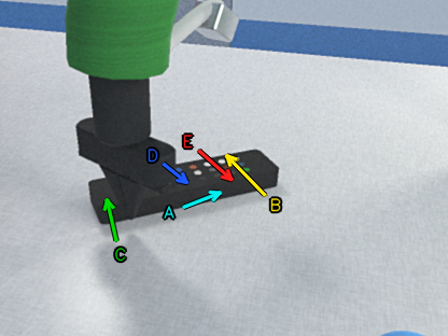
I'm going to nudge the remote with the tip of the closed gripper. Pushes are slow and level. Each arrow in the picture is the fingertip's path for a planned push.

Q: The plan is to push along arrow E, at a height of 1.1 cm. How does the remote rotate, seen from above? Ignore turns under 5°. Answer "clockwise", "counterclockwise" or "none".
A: clockwise
